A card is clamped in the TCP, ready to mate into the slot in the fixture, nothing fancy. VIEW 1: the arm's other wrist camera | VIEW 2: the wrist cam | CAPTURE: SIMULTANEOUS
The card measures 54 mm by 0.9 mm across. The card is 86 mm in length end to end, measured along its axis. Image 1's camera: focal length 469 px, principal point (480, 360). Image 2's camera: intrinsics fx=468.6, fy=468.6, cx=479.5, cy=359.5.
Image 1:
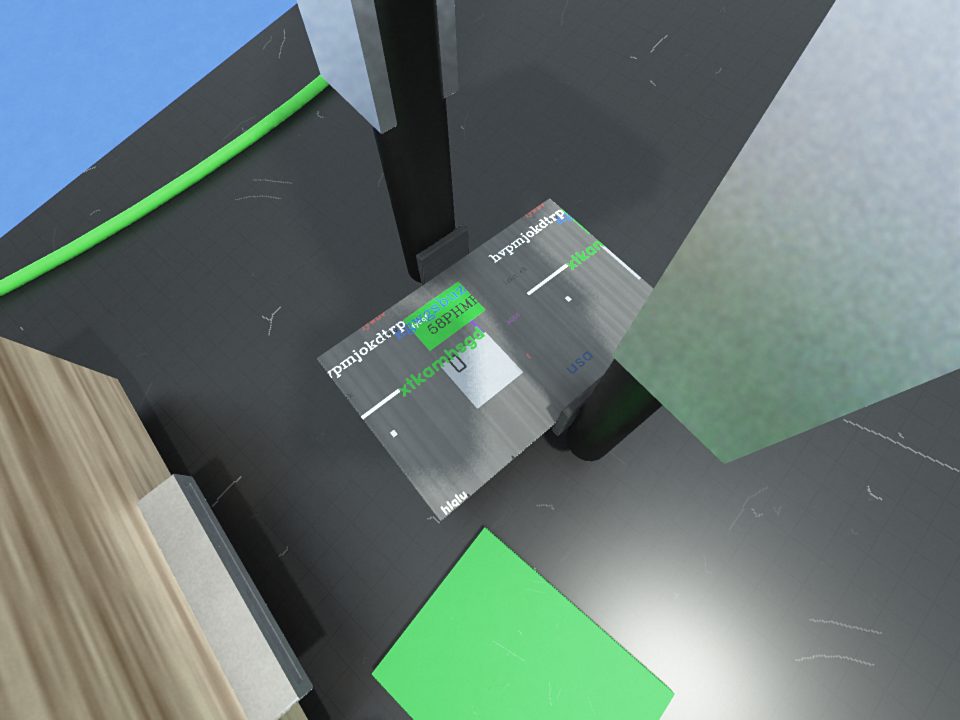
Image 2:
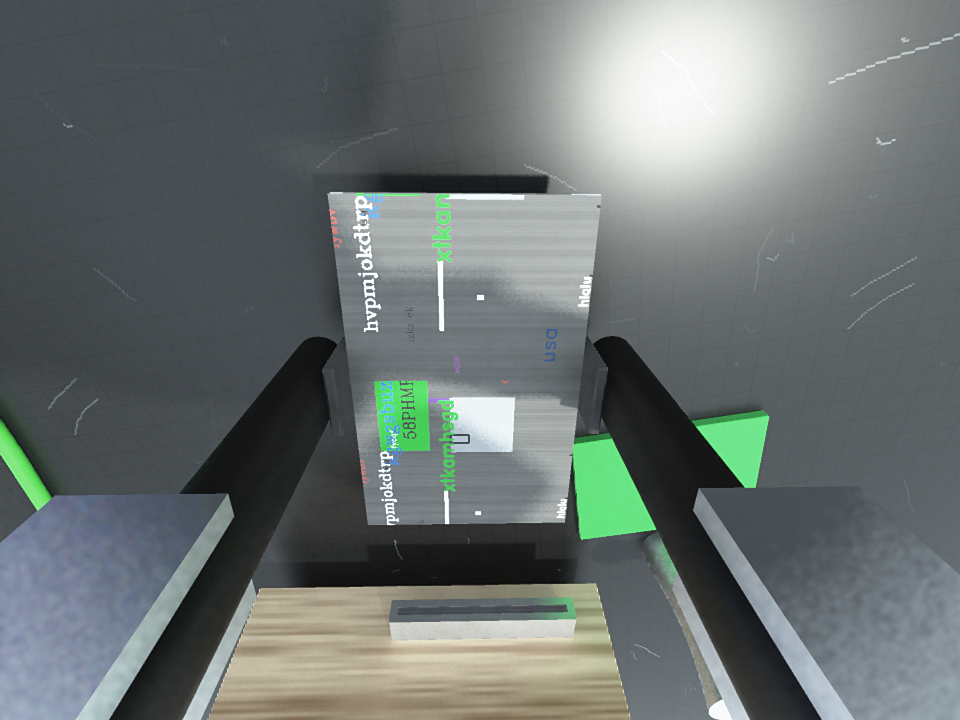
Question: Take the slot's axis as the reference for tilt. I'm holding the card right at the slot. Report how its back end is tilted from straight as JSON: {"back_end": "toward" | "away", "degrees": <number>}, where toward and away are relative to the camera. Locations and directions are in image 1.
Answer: {"back_end": "away", "degrees": 6}
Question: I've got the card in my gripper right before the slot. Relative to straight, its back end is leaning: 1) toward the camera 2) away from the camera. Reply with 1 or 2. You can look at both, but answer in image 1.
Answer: 2
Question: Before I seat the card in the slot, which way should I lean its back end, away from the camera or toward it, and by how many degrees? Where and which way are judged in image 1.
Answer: Toward the camera, by 6 degrees.
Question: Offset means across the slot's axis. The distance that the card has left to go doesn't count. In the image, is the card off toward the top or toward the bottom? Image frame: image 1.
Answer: Top
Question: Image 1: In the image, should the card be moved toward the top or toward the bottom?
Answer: Bottom
